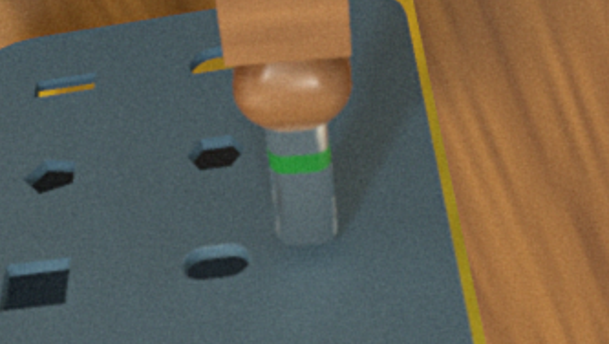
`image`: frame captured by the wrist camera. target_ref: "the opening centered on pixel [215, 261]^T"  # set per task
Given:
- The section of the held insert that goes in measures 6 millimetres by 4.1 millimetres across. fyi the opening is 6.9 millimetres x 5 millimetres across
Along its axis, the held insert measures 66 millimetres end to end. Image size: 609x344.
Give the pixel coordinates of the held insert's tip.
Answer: (307, 231)
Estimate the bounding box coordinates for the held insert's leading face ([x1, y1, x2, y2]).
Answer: [277, 217, 336, 245]
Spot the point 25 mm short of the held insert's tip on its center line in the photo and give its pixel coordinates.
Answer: (287, 32)
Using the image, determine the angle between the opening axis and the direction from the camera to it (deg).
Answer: 50°
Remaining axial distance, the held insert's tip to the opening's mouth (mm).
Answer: 2 mm
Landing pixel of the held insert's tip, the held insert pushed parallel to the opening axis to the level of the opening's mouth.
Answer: (309, 244)
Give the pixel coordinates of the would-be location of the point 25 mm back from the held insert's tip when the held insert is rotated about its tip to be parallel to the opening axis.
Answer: (271, 28)
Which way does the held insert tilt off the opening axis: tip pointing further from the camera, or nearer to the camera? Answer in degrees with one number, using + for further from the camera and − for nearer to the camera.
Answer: 3
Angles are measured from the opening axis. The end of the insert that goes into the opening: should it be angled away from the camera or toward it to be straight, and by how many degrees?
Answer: Toward the camera, 3°
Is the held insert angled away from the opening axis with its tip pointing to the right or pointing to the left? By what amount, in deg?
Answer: Left, 3°
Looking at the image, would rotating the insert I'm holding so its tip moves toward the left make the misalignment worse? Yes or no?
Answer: Yes
